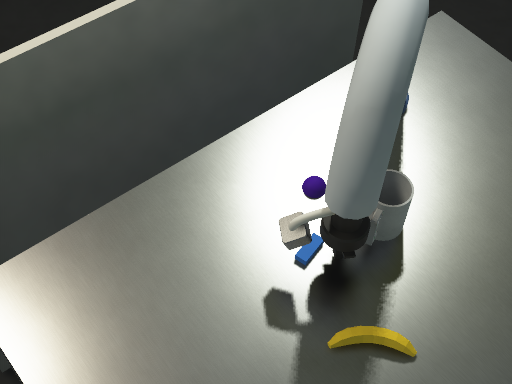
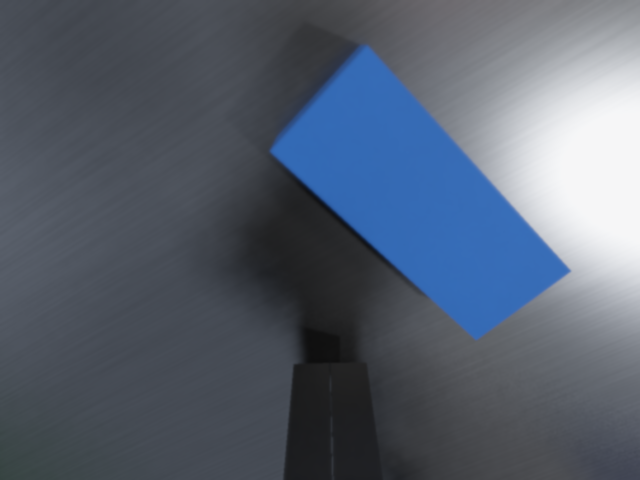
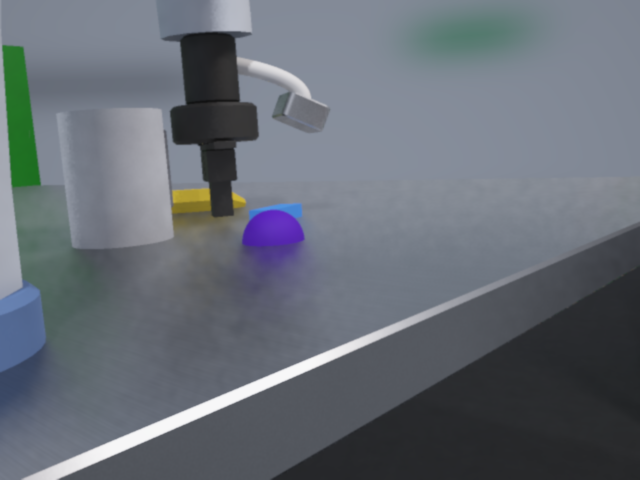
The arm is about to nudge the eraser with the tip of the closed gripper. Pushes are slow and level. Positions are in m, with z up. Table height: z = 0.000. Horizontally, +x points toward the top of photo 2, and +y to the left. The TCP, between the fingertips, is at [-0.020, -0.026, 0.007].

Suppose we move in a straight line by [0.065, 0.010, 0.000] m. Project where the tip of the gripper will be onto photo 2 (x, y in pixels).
[273, 91]

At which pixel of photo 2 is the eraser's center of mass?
[422, 203]

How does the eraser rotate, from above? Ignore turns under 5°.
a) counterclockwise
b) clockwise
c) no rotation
b
